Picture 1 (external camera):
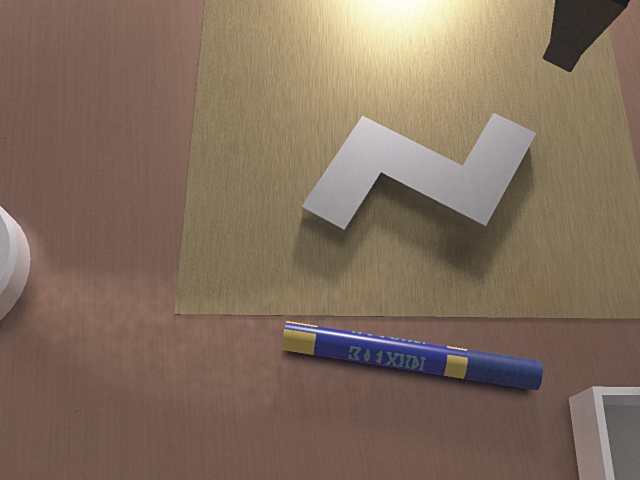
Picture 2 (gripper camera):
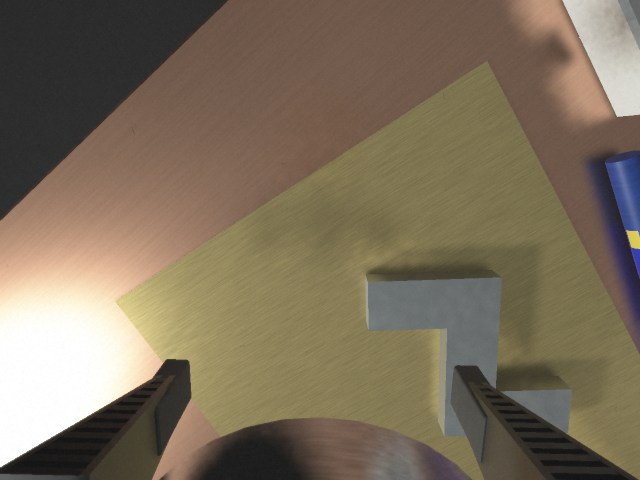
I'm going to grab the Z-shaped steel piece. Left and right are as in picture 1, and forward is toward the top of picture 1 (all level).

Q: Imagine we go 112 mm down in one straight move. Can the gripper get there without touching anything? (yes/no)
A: no
